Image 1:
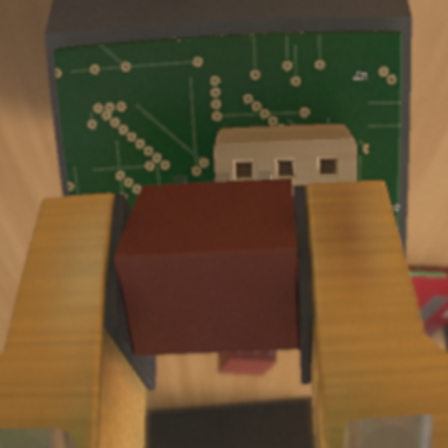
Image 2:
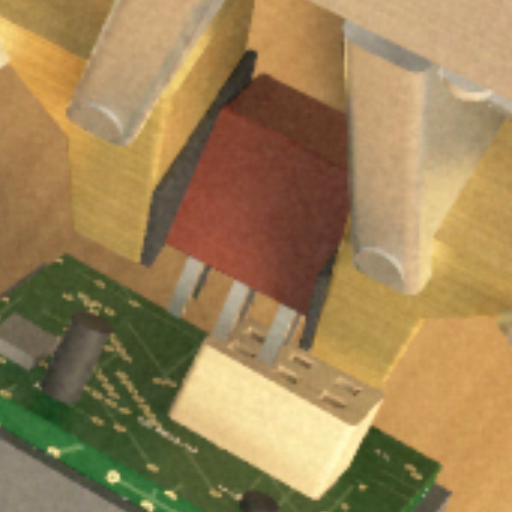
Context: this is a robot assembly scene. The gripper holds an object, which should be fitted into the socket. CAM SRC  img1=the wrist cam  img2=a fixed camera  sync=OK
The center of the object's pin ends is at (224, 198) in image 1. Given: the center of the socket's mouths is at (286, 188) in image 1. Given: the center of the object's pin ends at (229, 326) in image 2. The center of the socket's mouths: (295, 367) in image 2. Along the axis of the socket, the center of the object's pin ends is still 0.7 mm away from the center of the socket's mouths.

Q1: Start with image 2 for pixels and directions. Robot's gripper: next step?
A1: Tilt the object's rear end 2 deg right and 7 deg farther from the camera, pivoting on its tip. Move the object 7.6 mm right. Then slide it straight in.
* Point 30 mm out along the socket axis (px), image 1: (303, 295)
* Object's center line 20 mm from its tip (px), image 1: (212, 285)
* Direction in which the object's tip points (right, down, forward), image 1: [-0.06, -0.52, 0.85]
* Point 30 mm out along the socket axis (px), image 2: (427, 108)
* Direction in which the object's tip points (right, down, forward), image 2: [-0.30, 0.81, 0.50]
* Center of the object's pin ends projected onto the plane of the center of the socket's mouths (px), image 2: (226, 331)
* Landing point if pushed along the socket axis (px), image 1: (224, 196)
